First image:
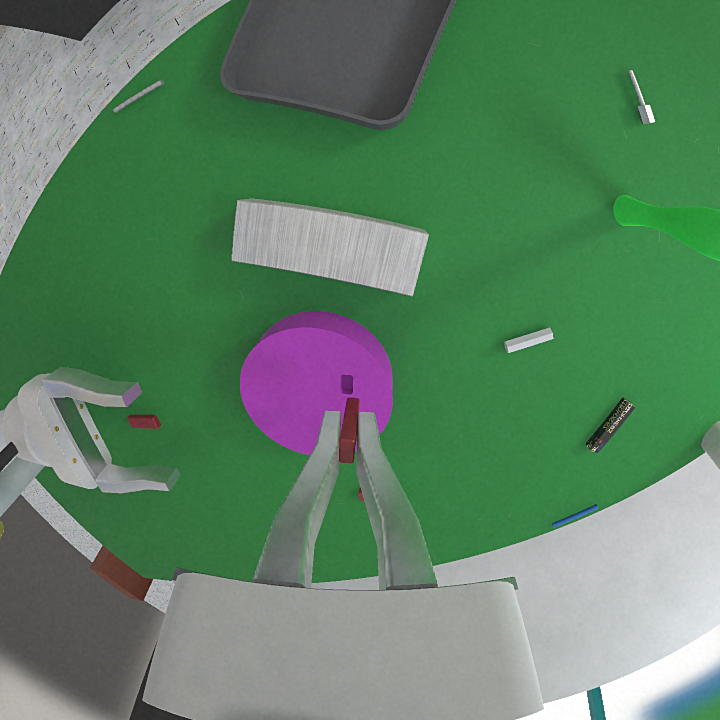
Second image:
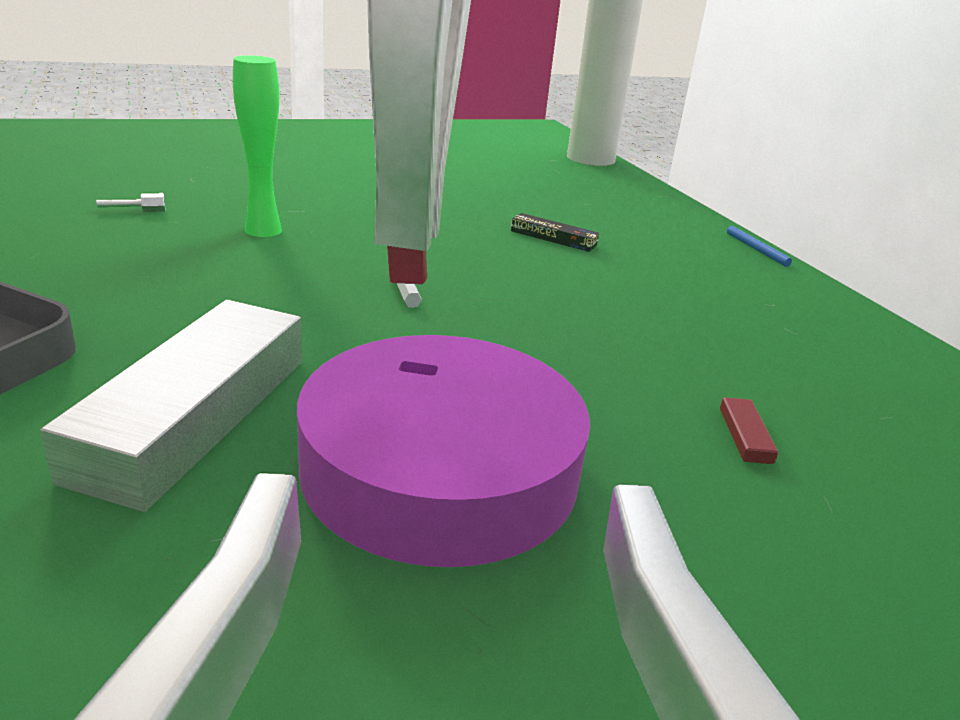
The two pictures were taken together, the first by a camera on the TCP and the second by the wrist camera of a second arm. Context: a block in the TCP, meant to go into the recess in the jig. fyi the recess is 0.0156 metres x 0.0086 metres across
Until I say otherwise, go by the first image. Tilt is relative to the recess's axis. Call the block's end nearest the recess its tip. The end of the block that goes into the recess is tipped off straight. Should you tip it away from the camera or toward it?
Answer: toward
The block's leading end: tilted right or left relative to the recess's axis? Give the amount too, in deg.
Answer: 0°
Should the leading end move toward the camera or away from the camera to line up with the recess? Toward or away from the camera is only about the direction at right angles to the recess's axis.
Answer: away
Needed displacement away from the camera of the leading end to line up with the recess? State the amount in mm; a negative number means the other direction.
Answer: 8.2
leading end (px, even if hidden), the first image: x=352, y=407
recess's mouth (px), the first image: x=346, y=384
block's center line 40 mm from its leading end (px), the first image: x=346, y=450
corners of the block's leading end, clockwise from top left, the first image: x=348, y=397, x=358, y=398, x=357, y=417, x=347, y=417
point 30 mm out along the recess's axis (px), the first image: x=341, y=411
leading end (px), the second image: x=408, y=280
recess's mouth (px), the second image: x=418, y=368
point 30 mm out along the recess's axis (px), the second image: x=422, y=302
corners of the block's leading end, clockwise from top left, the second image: x=394, y=277, x=426, y=278, x=423, y=284, x=391, y=283
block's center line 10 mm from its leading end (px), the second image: x=407, y=257
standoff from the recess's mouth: 35.1 mm
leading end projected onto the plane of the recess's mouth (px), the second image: x=404, y=357
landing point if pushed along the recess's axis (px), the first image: x=358, y=376
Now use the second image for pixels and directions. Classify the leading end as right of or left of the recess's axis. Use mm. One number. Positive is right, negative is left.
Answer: -5.9
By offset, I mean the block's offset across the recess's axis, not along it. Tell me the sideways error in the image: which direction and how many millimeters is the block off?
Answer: Left, 5.9 mm
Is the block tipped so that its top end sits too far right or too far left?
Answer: left
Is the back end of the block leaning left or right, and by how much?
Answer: Left, 6°
